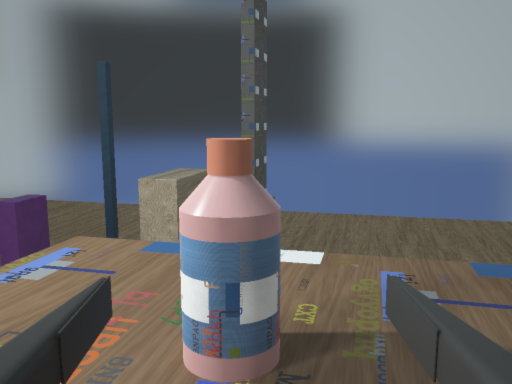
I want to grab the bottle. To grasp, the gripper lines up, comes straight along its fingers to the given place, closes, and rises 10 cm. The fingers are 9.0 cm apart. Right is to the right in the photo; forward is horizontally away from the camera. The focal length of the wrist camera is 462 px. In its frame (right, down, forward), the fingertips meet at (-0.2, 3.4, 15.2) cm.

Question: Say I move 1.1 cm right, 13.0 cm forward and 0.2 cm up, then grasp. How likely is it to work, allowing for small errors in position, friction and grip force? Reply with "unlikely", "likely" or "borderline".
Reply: unlikely
